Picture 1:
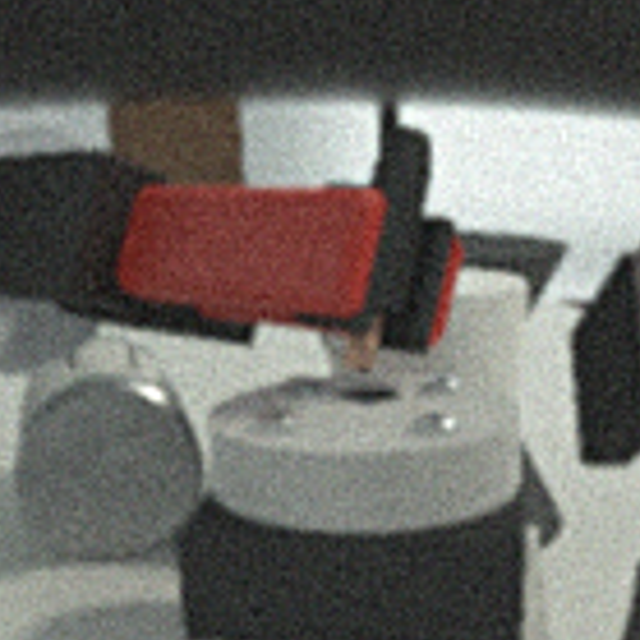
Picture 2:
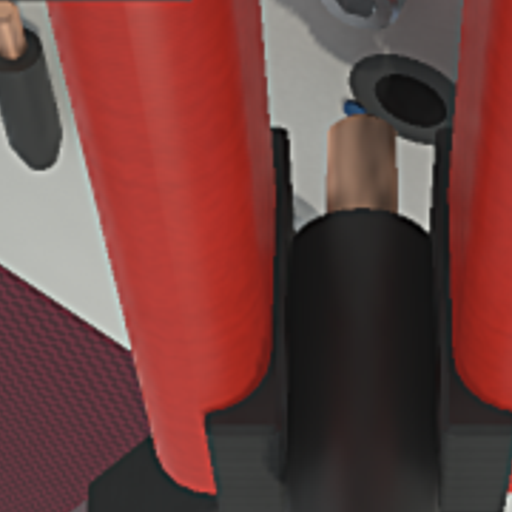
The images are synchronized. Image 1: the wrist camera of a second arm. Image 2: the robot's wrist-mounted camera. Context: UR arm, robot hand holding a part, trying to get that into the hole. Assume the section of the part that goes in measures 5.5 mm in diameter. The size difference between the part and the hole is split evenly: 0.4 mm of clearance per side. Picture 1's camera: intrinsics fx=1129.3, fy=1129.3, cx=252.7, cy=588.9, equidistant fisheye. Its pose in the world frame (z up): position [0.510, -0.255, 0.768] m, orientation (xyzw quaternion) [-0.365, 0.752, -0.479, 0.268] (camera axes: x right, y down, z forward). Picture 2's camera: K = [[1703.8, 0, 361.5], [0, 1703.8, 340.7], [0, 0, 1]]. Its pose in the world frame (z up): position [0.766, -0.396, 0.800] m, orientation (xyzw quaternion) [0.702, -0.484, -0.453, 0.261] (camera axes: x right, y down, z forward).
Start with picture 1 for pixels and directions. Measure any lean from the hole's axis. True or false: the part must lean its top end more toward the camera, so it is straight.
True
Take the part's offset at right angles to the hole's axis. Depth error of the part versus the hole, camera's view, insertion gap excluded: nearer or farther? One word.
nearer
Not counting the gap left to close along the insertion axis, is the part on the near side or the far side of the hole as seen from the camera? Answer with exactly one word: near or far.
near
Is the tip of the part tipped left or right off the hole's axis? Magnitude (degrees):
left, 15 deg
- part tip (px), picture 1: [355, 369]
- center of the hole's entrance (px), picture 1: [370, 395]
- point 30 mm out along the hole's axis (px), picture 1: [364, 223]
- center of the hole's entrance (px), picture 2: [410, 100]
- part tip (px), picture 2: [362, 128]
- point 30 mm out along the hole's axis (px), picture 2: [256, 409]
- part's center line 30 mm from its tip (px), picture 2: [362, 477]
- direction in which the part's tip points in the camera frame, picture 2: [0.00, -0.87, 0.48]
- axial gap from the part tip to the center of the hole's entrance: 5 mm
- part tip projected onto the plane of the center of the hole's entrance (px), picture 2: [385, 83]
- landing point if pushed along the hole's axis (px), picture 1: [356, 396]
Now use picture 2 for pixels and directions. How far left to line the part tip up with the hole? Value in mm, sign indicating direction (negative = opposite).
-2
